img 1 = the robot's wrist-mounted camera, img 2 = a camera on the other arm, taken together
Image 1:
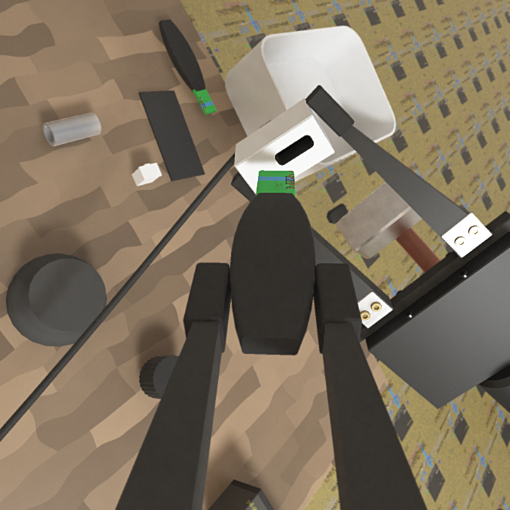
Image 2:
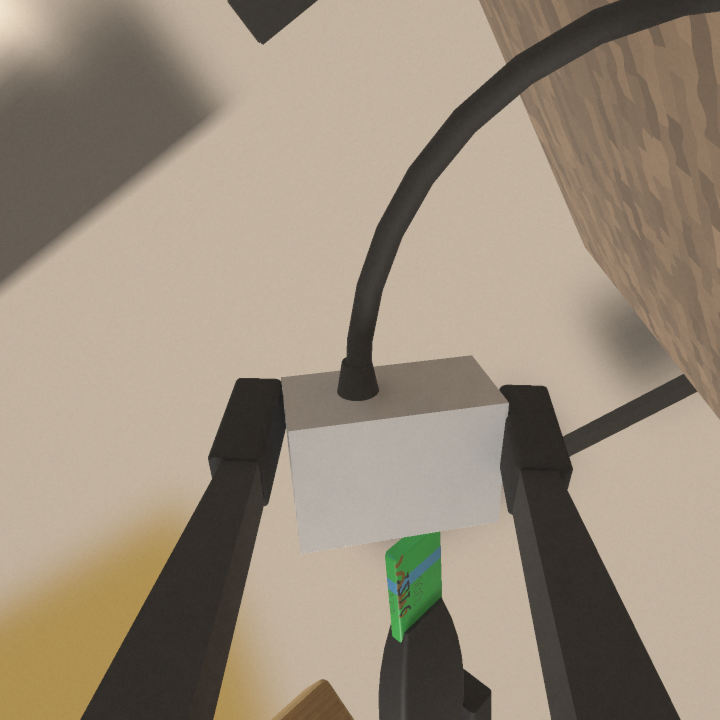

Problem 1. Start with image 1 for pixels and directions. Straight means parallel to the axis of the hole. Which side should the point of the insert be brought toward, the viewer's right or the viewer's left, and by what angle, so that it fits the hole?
The viewer's left, 4°

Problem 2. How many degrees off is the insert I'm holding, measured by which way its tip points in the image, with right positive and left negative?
4°

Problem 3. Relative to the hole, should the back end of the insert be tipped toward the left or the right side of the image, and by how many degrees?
Toward the right side, 4 degrees

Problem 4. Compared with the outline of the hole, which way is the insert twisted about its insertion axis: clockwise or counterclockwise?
It's twisted clockwise.

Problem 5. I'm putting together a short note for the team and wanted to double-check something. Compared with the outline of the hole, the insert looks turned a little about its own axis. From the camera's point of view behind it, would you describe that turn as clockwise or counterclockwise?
Clockwise

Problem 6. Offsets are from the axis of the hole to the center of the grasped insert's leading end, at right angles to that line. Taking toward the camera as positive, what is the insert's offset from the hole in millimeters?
-4.9 mm

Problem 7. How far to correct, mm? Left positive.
-9.2 mm
